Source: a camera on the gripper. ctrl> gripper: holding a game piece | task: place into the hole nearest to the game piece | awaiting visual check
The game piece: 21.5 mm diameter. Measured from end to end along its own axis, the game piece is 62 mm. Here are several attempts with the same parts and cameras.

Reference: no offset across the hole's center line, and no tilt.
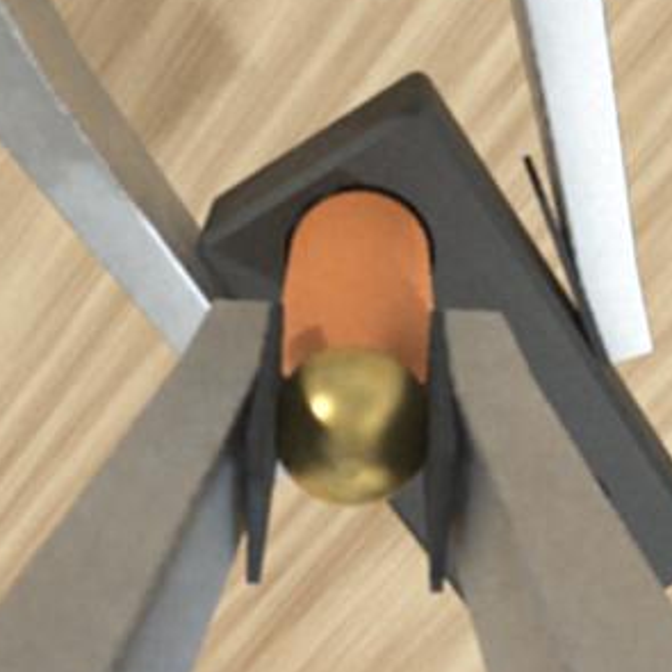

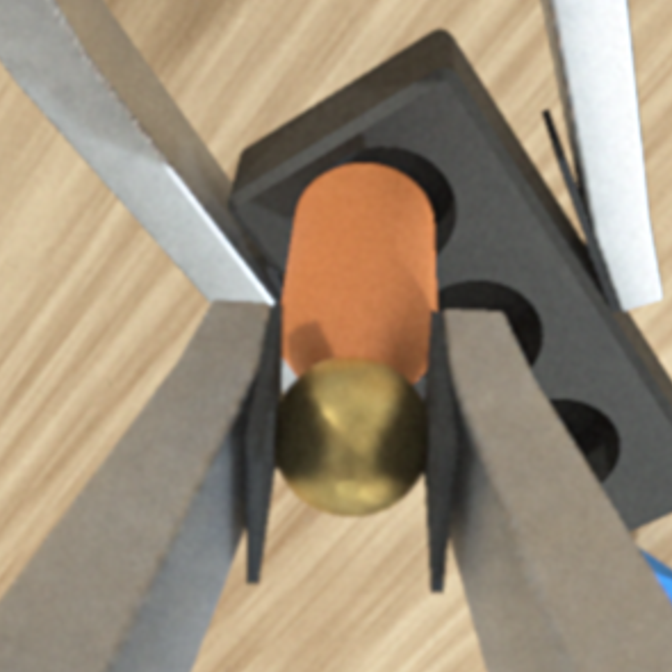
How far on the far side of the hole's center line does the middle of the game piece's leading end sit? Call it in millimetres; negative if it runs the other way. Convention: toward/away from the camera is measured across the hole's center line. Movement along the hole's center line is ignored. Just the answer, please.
-4
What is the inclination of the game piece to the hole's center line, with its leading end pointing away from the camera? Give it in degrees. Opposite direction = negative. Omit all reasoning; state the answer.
-1
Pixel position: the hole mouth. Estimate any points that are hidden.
[384, 213]
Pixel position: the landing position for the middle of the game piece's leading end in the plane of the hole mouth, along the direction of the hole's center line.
[365, 193]
